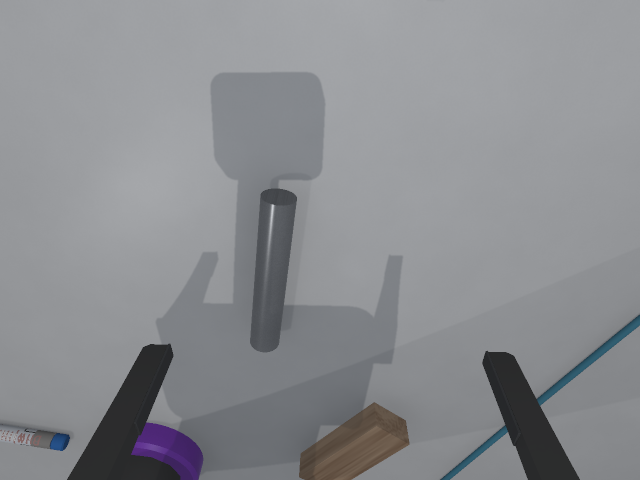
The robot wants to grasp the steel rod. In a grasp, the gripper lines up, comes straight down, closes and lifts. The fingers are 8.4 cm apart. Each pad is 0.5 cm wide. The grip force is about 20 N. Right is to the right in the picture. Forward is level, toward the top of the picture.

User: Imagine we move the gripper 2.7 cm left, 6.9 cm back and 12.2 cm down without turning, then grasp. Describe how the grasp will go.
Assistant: It's held firmly, and lifts cleanly.
